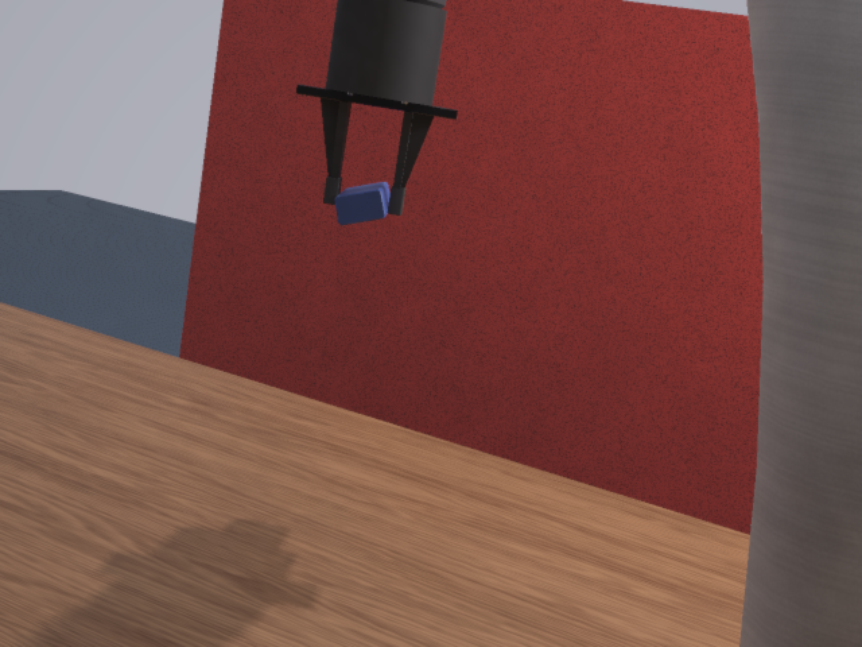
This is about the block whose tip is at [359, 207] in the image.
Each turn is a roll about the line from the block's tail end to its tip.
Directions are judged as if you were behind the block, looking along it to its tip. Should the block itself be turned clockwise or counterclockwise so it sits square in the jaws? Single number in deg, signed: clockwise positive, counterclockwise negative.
-19

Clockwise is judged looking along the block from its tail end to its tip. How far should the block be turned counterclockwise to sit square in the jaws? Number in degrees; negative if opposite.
19
